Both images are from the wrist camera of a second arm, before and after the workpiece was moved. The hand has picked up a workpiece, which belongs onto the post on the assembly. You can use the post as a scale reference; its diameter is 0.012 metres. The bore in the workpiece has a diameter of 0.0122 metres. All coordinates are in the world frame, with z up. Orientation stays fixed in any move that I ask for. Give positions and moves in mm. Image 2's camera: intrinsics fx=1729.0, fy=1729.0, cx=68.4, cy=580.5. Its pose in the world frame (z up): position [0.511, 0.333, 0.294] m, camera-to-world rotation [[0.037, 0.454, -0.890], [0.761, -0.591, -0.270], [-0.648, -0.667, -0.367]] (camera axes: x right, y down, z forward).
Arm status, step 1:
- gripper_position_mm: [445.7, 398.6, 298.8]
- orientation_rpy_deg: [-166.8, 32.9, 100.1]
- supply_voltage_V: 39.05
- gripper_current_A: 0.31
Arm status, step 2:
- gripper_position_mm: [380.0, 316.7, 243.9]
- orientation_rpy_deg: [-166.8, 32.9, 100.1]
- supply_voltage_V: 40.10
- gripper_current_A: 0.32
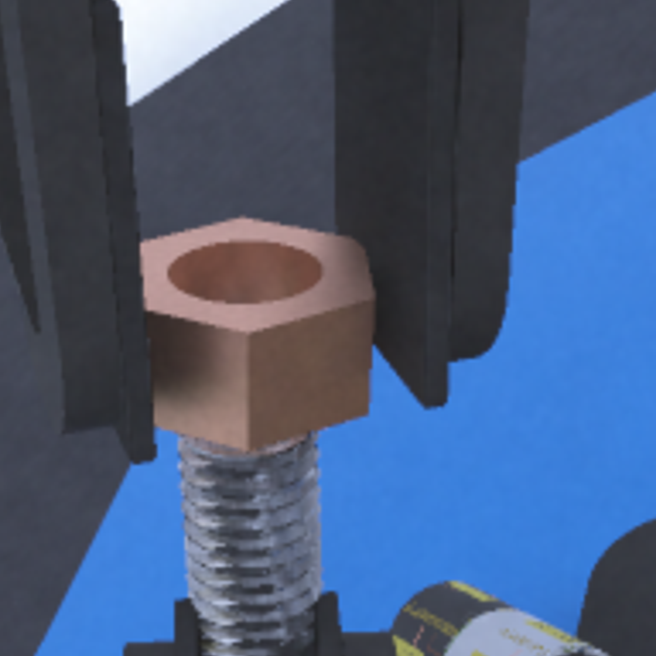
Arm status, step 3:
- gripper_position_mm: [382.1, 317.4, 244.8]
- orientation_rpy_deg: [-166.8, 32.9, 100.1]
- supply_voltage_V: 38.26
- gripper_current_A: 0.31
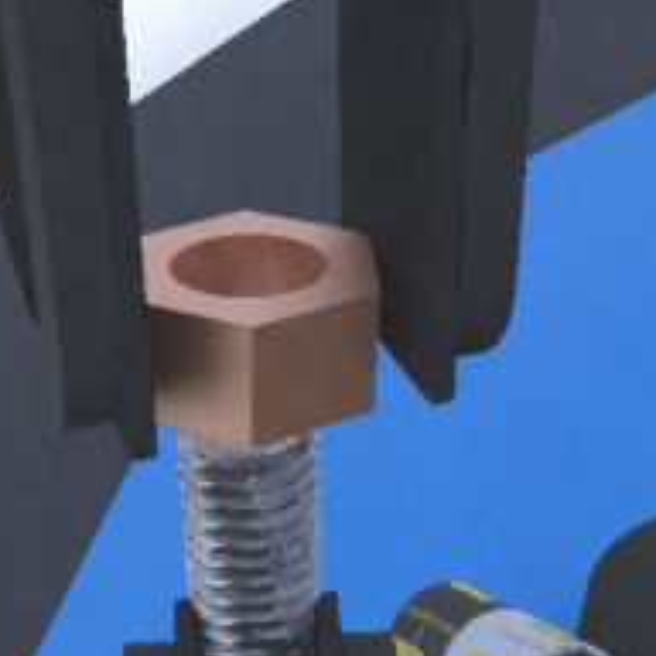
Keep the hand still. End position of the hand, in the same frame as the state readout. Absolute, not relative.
[382.1, 317.4, 244.8]
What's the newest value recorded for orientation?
[-166.8, 32.9, 100.1]
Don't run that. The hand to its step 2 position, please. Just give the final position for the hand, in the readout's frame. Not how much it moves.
[380.0, 316.7, 243.9]
